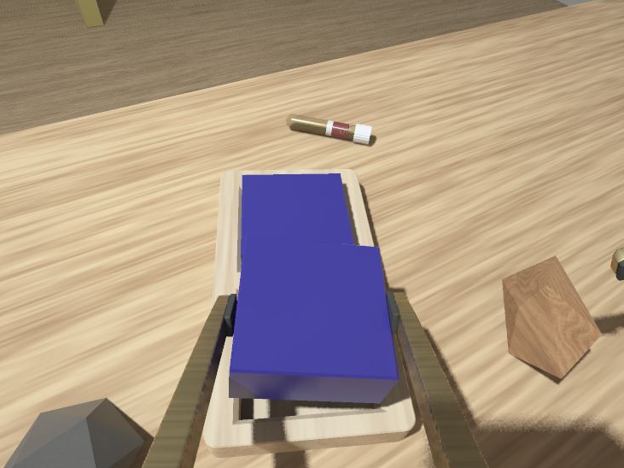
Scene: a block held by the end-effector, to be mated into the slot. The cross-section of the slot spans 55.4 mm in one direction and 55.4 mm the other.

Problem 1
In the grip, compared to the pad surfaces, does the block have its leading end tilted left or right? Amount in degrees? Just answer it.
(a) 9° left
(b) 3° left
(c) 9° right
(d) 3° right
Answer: a

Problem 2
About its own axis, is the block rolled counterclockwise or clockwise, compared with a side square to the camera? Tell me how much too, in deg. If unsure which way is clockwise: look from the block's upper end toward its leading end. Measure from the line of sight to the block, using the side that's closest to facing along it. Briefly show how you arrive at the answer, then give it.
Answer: Across its leading end, its midline runs from (238,327) to (369,335)
Square to the camera, that would run from (243,310) to (368,352)
So it's rolled about 16° counterclockwise
=> Counterclockwise, 16°

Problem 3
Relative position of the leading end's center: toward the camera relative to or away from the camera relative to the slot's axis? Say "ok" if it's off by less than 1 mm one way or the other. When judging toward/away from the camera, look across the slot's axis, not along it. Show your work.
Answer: Leading end at (305,331), slot at (305,344)
Gap along the axis ≈ 13.1 mm
Pushed straight in, it lands at (303,345)
Its miss has a component of 1.2 px toward the camera
Scale that way ≈ 2.22 px/mm
Offset = 1.2 / 2.22 = 0.5 mm
=> ok

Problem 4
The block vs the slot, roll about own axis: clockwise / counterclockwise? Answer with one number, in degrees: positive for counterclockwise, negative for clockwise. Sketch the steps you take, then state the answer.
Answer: Across its leading end, its midline runs from (238,327) to (369,335)
Matched to the slot, that would run from (238,332) to (368,330)
So it's rolled about 5° clockwise
=> -5

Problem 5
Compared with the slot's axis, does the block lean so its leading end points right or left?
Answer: Left
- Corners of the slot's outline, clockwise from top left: (240,291), (358,286), (382,407), (238,418)
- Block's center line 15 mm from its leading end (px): (311,312)
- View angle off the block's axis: 28°
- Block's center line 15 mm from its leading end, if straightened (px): (307,312)
